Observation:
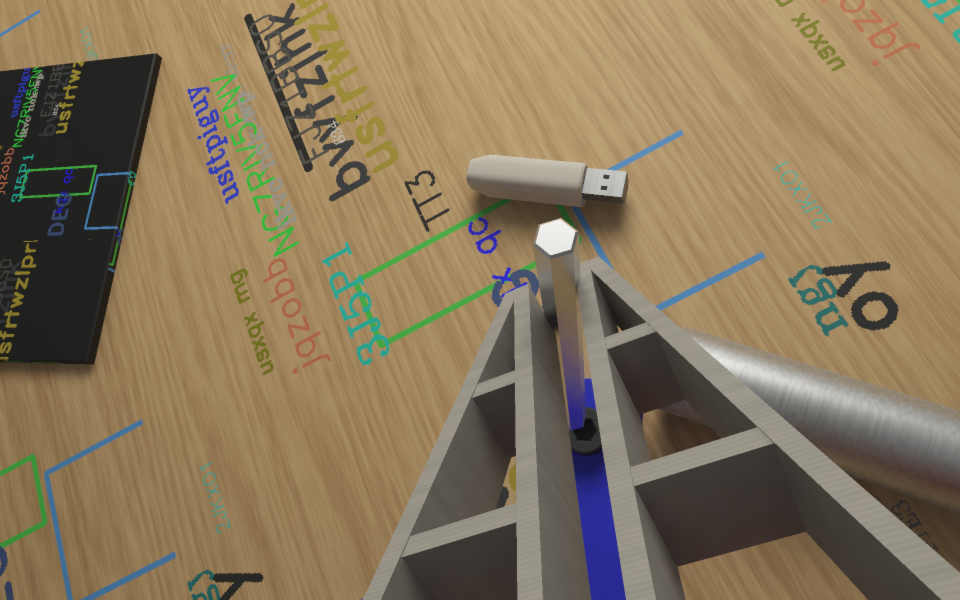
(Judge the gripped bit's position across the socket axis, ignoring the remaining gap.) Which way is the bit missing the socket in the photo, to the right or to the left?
It's missing it to the right.
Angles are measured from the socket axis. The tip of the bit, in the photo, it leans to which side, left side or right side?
left
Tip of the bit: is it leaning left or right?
Left.
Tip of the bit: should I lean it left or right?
Right.
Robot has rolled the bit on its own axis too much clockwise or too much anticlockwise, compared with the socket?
anticlockwise
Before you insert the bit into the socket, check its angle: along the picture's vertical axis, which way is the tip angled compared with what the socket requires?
Down
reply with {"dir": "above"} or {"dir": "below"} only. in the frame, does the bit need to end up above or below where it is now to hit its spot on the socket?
{"dir": "above"}
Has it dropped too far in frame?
Yes
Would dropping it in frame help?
No
